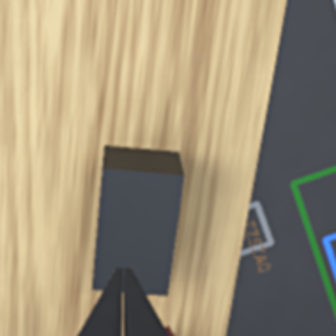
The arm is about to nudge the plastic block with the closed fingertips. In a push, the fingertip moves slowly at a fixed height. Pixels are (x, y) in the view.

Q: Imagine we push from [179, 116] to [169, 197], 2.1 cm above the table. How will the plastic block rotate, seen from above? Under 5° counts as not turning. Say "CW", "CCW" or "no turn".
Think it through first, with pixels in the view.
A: In the view, it goes mostly down.
The center of mass is at [135, 220]. Projected to the push's height, it's at [135, 226].
The push's line passes right of the center of mass.
Pushing down, right of the center of mass, turns it clockwise.
Answer: CW
